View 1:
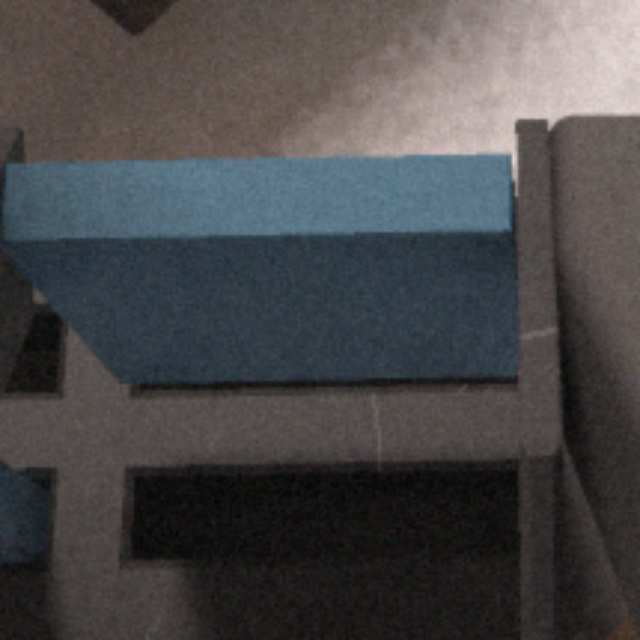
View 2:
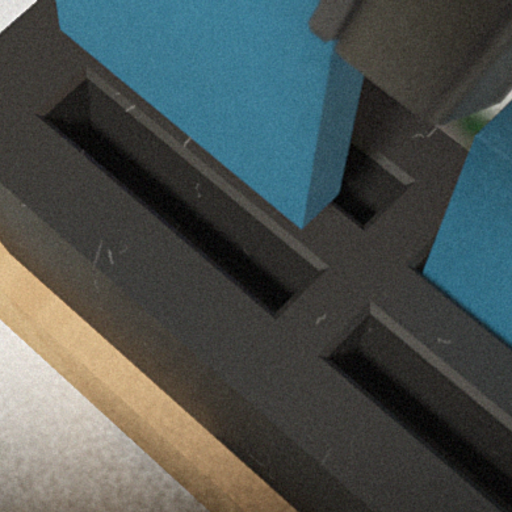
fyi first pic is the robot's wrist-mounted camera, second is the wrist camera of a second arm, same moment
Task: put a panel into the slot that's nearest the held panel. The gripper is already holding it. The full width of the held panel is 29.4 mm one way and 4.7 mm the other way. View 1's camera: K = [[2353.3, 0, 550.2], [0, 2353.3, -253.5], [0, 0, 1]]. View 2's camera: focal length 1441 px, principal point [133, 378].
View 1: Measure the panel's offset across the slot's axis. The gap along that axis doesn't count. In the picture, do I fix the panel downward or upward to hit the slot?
Fix it upward in the picture.
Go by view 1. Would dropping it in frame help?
No
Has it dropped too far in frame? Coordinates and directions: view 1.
Yes
